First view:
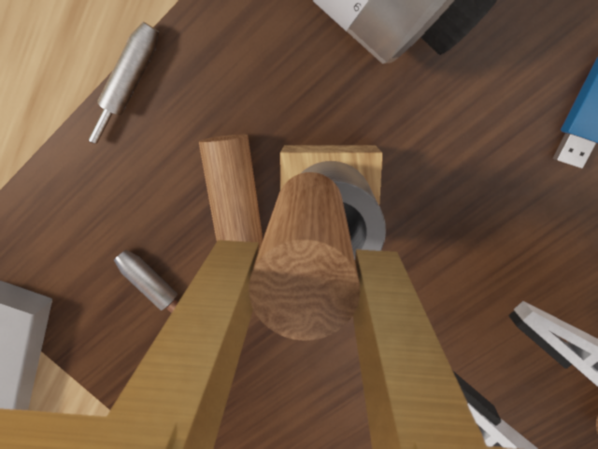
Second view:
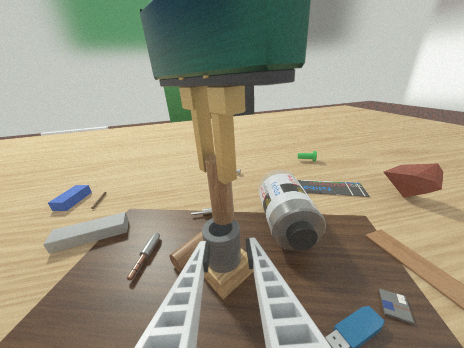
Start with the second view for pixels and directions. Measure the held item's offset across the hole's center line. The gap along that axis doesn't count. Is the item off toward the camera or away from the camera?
away from the camera
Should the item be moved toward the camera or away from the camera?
toward the camera
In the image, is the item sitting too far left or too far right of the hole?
Right
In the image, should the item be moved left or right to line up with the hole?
Left
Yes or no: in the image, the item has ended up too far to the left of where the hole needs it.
No
